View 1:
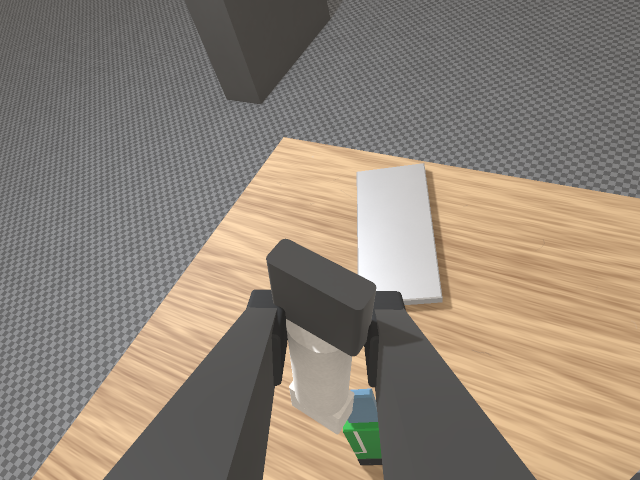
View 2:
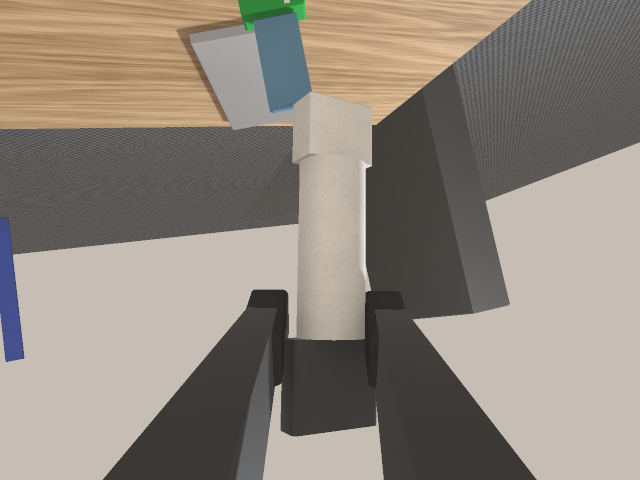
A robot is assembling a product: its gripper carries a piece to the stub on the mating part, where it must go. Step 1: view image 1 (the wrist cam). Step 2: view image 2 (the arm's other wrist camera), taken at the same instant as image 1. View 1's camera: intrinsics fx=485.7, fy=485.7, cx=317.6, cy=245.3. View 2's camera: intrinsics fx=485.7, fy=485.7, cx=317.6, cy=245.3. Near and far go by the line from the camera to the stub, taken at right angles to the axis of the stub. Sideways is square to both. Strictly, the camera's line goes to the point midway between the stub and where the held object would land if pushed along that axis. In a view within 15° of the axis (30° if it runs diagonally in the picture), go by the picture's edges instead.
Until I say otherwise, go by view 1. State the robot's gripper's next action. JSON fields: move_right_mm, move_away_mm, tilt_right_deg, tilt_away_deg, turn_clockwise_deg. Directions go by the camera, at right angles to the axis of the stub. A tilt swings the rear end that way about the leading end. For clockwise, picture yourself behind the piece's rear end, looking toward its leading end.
{"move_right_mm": 11.3, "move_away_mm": 0.8, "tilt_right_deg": -10, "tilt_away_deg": 5, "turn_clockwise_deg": -32}
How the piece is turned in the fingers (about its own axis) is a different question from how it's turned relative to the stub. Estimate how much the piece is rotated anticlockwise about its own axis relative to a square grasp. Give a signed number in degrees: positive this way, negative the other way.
-32
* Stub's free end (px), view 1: (354, 393)
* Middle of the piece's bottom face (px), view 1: (321, 407)
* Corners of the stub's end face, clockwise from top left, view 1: (339, 391), (369, 389), (369, 394), (339, 396)
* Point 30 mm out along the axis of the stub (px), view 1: (337, 352)
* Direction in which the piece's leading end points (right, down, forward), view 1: [0.01, 0.61, 0.79]
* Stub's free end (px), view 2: (292, 108)
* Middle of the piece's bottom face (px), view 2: (333, 105)
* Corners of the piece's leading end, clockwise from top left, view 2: (292, 104), (310, 90), (373, 106), (352, 118)
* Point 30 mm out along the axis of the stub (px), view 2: (314, 222)
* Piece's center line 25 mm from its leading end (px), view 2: (332, 207)
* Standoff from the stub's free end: 3.6 mm
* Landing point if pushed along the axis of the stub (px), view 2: (330, 91)
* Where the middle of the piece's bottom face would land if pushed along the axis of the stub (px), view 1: (324, 411)
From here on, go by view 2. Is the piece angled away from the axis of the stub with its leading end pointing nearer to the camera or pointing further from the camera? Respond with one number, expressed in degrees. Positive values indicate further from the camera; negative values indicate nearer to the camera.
+1
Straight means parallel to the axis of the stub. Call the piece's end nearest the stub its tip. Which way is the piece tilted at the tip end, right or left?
Right
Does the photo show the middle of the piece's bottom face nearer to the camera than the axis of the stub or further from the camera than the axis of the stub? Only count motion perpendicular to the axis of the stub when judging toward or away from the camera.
Nearer
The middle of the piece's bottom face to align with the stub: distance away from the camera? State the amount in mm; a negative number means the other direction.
+5.1
